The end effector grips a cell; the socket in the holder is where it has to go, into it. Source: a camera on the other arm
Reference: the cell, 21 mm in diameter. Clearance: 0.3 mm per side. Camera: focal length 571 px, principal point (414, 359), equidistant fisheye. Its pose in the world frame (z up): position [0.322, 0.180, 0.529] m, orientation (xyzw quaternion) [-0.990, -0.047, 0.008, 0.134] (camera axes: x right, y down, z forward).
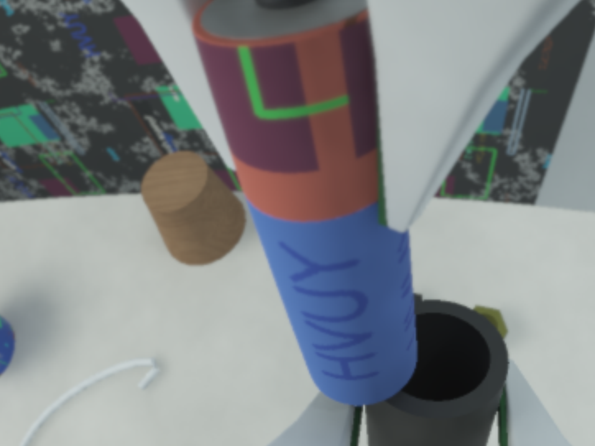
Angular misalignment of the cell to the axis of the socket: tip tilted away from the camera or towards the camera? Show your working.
If it were straight, the cell would be seen about 37° from end-on
It's seen about 32° from end-on
Its tail end leans 37 - 32 = 5° towards the camera, so its tip points away from the camera
Answer: away

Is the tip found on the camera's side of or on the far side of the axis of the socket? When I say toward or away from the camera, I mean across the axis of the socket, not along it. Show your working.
Tip at (362, 357), socket at (435, 354)
Gap along the axis ≈ 1.2 mm
Pushed straight in, it lands at (362, 361)
Its miss has a component of 7.9 px towards the camera
Scale that way ≈ 4.15 px/mm
Offset = 7.9 / 4.15 = 1.9 mm
Answer: camera's side

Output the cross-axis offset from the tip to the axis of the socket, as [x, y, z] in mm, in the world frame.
[13.9, 3.0, -1.2]

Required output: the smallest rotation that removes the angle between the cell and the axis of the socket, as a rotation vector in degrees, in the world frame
[-6, 3, -1]

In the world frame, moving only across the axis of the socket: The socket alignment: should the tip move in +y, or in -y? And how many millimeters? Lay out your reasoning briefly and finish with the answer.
Move right ≈ 14.1 mm, along [1.00, 0.09, -0.03]
Move away from the camera ≈ 1.9 mm, along [-0.09, 0.93, -0.36]
y: 14.1 × 0.09 + 1.9 × 0.93 = 3.0 mm
Answer: +y, 3.0 mm

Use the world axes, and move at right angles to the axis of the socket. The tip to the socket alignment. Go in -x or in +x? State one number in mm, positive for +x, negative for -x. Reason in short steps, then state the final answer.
Move right ≈ 14.1 mm, along [1.00, 0.09, -0.03]
Move away from the camera ≈ 1.9 mm, along [-0.09, 0.93, -0.36]
x: 14.1 × 1.0 + 1.9 × -0.09 = 13.9 mm
Answer: 13.9
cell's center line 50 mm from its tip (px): (318, 144)
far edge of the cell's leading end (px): (364, 312)
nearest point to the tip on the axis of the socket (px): (435, 350)
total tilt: 7°
